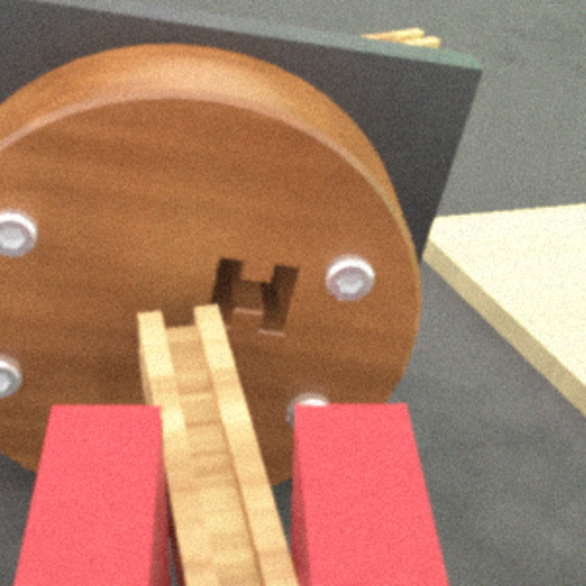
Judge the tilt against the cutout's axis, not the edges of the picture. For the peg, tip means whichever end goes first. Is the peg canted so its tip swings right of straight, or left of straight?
Left

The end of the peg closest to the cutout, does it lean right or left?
It leans left.

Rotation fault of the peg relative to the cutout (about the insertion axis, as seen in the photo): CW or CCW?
CCW

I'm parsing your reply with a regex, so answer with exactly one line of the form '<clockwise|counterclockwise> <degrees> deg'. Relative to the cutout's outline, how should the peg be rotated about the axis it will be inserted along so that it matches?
clockwise 11 deg

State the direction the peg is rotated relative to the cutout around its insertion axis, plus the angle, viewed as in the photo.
counterclockwise, 11°

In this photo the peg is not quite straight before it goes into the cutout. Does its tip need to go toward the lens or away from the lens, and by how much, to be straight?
Away from the lens, 2°

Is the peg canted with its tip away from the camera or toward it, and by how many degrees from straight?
Tip toward the camera, 2°

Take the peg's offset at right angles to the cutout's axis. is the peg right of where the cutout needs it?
no

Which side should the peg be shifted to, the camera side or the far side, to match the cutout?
The camera side, 2.6 mm.

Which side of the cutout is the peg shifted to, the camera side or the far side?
The far side, 2.6 mm.
